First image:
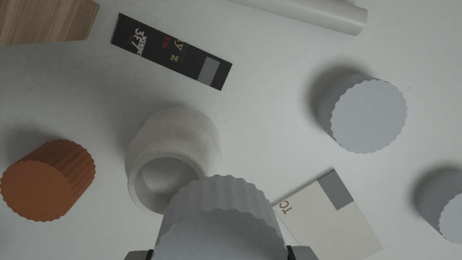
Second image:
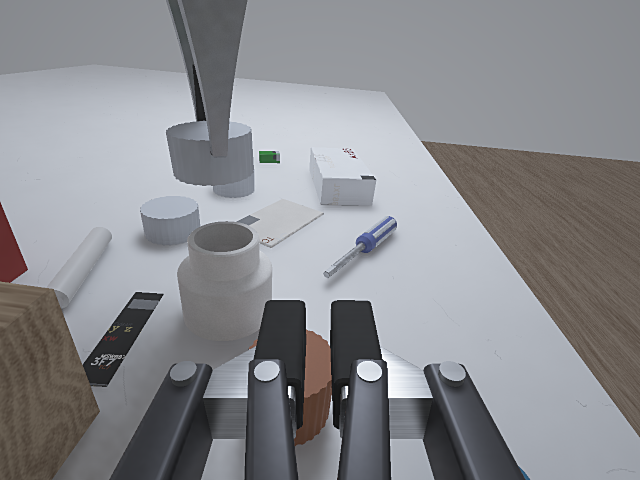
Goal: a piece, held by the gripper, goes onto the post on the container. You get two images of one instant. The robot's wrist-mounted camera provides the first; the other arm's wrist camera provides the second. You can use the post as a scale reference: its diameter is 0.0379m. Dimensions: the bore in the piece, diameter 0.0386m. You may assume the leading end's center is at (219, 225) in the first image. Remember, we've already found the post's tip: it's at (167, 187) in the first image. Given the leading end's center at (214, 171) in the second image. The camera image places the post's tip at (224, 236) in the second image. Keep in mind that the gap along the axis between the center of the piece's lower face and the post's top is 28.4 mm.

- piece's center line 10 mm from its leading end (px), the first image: (219, 242)
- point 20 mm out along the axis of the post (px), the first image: (159, 212)
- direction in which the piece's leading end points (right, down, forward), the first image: [-0.05, -0.28, 0.96]
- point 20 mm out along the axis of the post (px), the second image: (221, 203)
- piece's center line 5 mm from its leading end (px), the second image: (213, 162)
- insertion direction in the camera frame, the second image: [-0.08, 0.86, 0.50]
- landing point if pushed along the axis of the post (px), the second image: (218, 216)
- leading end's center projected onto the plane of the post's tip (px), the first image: (219, 188)

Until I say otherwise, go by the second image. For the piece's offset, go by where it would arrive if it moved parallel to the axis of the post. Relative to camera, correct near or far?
Near

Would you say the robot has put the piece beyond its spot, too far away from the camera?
Yes

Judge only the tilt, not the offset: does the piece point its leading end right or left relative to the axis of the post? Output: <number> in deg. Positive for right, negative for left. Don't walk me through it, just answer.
+2.6
